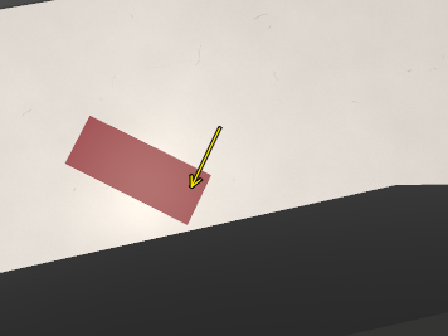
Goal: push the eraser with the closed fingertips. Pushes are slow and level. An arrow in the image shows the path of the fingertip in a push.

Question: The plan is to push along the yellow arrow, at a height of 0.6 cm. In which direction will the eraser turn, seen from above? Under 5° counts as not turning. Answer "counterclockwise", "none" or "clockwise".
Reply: clockwise
